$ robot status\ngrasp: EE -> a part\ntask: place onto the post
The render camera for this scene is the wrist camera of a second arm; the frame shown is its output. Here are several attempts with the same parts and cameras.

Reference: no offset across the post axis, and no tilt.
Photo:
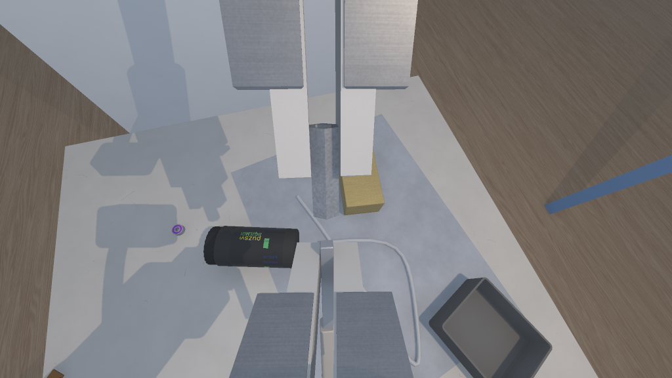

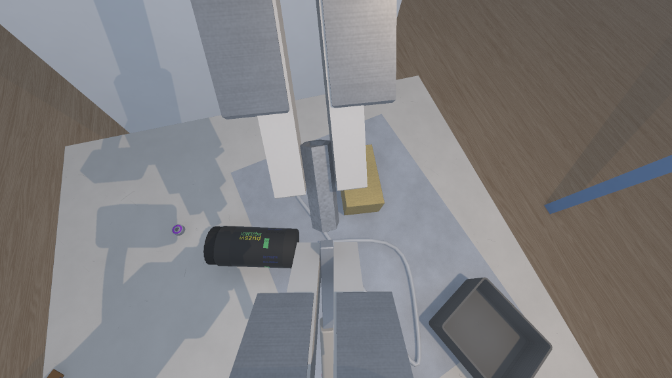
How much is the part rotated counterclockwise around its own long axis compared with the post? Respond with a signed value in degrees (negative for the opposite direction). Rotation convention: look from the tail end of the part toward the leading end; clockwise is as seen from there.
-17
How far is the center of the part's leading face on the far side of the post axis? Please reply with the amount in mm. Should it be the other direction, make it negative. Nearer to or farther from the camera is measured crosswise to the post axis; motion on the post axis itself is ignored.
0
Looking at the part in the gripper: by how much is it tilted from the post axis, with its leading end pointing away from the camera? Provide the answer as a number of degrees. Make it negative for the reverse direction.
0
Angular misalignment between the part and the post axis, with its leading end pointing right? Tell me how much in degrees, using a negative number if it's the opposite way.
5
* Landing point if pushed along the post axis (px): (326,243)

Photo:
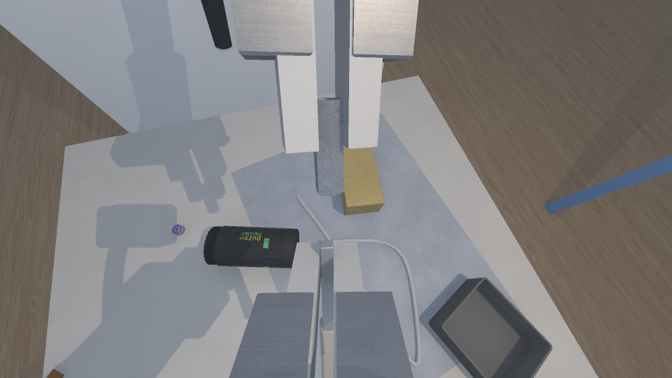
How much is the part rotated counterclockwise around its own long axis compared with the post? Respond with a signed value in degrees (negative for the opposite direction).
10
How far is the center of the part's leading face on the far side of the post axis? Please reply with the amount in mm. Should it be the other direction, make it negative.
2
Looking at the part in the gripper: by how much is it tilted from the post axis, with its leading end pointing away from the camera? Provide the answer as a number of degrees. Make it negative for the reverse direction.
0
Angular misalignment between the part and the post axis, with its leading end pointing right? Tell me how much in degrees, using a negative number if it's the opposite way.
1
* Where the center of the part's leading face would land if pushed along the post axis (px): (330,240)

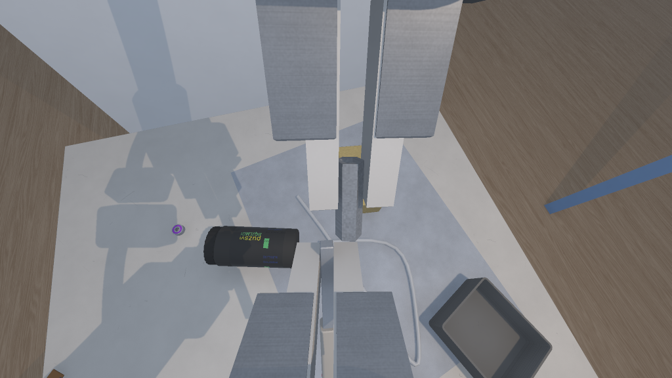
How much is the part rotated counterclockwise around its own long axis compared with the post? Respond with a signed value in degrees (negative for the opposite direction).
23
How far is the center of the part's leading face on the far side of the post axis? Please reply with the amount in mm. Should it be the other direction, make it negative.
5
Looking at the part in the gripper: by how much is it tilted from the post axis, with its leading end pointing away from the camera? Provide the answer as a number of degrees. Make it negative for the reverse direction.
-1
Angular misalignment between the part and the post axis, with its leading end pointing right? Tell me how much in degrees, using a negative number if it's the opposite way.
0
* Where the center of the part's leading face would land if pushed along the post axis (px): (348,237)

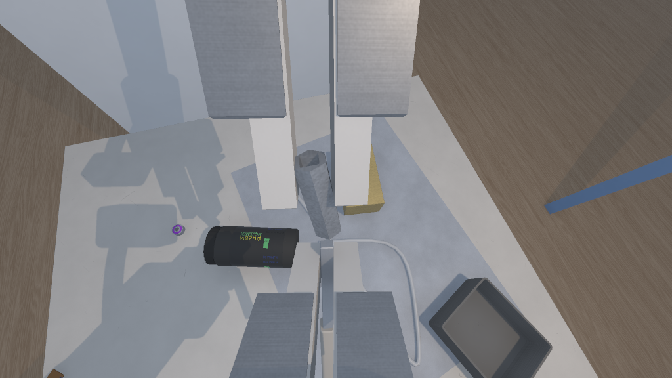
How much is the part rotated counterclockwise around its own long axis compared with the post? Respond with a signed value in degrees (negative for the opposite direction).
0
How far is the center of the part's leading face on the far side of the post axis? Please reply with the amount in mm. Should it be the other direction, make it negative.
-3
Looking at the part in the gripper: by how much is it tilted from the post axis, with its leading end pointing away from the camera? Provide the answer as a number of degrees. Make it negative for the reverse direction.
19
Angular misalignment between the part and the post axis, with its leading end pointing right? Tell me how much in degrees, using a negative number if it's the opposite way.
9
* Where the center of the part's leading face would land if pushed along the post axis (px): (328,247)

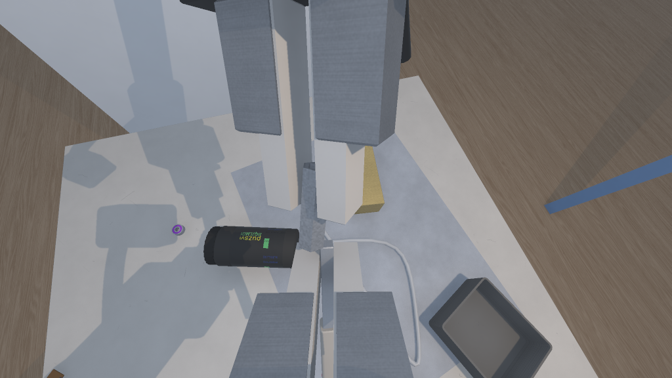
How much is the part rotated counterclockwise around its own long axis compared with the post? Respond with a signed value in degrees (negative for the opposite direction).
-2
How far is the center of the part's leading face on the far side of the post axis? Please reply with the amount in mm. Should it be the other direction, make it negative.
-1
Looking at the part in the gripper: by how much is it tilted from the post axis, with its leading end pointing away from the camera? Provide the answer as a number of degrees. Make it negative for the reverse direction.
-1
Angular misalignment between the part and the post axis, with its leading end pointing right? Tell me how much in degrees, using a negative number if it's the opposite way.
-6
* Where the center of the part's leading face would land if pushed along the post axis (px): (311,245)

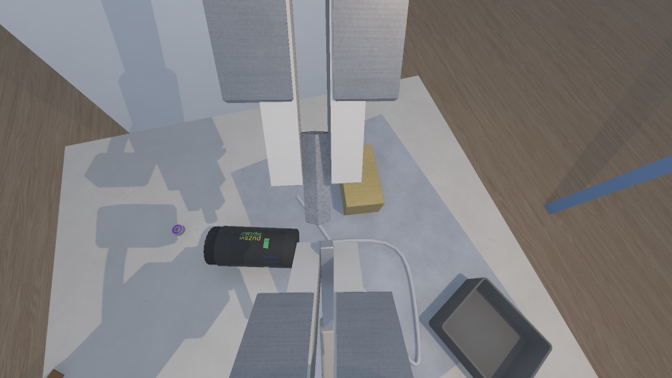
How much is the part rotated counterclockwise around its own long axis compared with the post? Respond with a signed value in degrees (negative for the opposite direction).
0
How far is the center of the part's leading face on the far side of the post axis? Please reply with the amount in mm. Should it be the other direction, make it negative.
0
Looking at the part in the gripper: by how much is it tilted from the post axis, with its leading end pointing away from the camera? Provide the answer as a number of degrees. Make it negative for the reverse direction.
-5
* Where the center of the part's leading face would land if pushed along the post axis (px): (319,244)

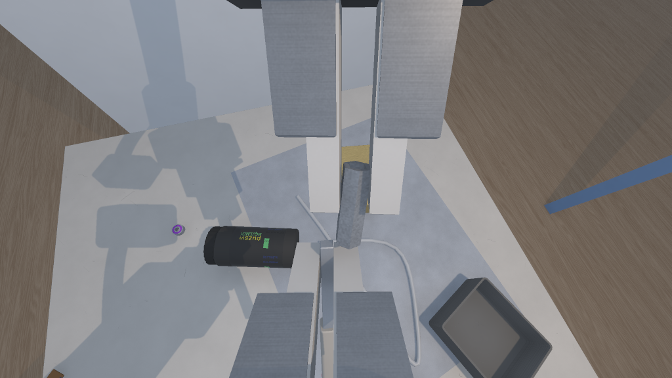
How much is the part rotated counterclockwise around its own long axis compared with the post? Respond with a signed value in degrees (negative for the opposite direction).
-2
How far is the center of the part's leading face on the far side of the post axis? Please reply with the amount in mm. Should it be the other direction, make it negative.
1
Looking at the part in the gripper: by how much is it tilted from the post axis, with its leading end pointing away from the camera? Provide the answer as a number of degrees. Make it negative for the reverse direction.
1
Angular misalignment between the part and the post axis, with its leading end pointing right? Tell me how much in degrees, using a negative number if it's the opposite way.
-5
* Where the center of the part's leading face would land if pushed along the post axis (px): (347,242)
